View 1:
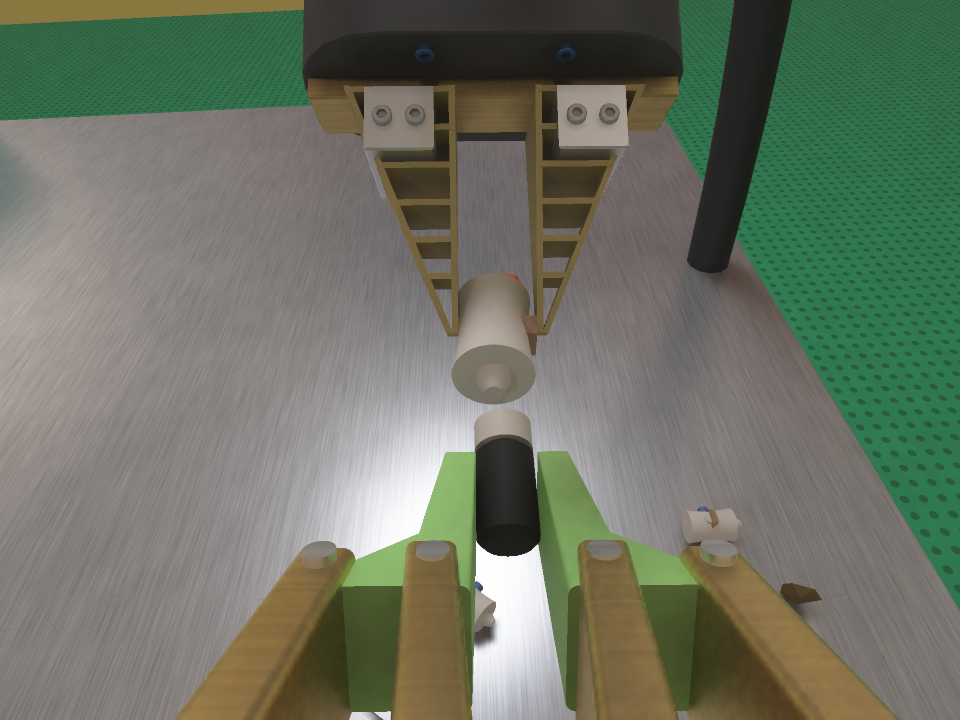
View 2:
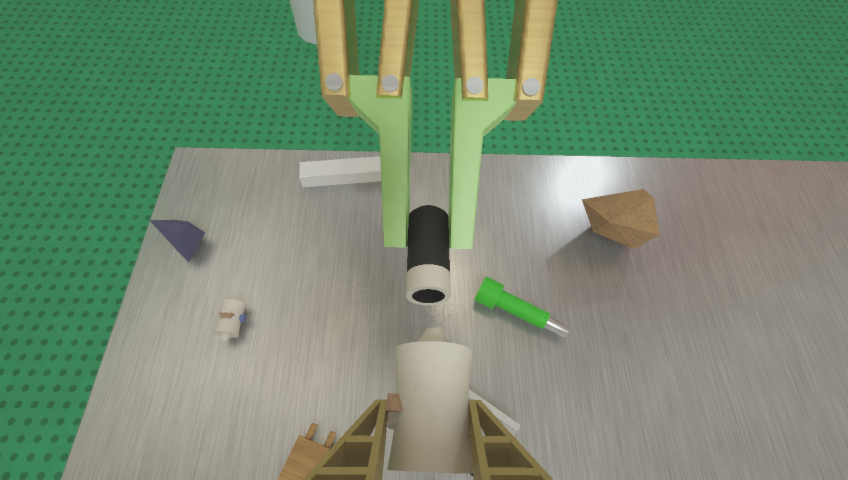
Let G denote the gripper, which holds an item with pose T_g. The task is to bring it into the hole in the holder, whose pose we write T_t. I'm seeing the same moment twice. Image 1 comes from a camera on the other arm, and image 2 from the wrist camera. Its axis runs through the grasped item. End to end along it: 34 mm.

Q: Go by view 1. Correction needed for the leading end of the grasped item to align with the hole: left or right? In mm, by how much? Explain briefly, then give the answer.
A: Tip at (493, 393), hole at (502, 425)
Gap along the axis ≈ 9.7 mm
Pushed straight in, it lands at (495, 427)
Its miss has a component of 7.1 px left
Scale that way ≈ 4.47 px/mm
Offset = 7.1 / 4.47 = 1.6 mm
So: right, 1.6 mm
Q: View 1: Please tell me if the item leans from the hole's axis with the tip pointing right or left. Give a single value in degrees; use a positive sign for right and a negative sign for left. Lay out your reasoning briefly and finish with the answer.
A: Tip at (493, 393)
30 mm back along its center line: (493, 312)
If it were straight, that would be at (489, 306)
The difference has a component of 3.2 px right
At about 3.72 px/mm, that's 3.2 / 3.72 = 0.9 mm
Its rear end leans asin(0.9 / 30) = 2° that way, so its tip points left
So: -2
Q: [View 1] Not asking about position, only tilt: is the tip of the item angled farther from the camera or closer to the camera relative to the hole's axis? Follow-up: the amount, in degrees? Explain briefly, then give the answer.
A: Tip at (493, 393)
30 mm back along its center line: (493, 312)
If it were straight, that would be at (489, 306)
The difference has a component of 6.5 px farther from the camera
At about 2.73 px/mm, that's 6.5 / 2.73 = 2.4 mm
Its rear end leans asin(2.4 / 30) = 5° that way, so its tip points closer to the camera
So: closer, 5°
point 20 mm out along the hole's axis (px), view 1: (498, 359)
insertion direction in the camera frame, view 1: [0.02, 0.74, -0.67]
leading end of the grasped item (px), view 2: (434, 329)
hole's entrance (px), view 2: (428, 296)
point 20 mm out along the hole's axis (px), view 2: (428, 367)
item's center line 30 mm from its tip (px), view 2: (431, 452)
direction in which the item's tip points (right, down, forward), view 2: [0.04, -0.89, 0.45]
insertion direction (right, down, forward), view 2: [0.00, -0.86, 0.52]
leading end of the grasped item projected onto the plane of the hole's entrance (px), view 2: (434, 297)
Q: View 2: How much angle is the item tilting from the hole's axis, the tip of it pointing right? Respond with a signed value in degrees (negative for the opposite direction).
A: 2
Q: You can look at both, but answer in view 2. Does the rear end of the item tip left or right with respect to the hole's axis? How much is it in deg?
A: left, 2°
